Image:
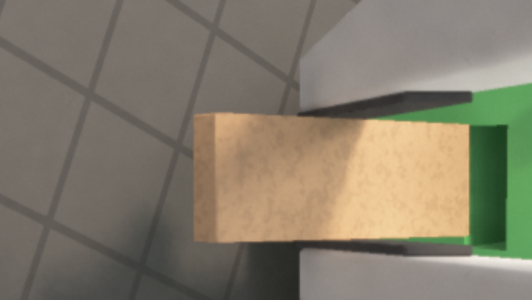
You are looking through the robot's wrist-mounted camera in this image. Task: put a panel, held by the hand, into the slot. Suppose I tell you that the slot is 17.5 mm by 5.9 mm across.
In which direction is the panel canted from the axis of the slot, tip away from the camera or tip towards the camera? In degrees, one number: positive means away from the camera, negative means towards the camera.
-3

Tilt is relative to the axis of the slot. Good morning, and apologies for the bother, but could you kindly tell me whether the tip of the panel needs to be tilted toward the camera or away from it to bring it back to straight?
Away

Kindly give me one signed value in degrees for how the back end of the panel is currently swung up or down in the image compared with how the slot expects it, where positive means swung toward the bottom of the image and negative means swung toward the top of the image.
-4°

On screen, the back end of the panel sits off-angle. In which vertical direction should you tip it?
Down

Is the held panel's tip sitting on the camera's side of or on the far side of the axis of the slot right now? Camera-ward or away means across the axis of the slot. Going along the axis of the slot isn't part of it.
far side

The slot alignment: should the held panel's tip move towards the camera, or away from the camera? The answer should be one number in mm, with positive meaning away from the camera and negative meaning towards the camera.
-2.7

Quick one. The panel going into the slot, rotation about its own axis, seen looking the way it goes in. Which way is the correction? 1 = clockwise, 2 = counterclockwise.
1
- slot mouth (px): [485, 187]
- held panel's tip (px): [456, 180]
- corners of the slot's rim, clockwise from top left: [465, 125], [507, 124], [506, 250], [464, 247]
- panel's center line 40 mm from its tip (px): [254, 178]
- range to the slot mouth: 17.8 cm
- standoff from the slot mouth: 2.3 mm
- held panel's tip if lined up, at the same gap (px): [476, 188]
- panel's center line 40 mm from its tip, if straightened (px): [268, 197]
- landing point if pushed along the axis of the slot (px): [465, 179]
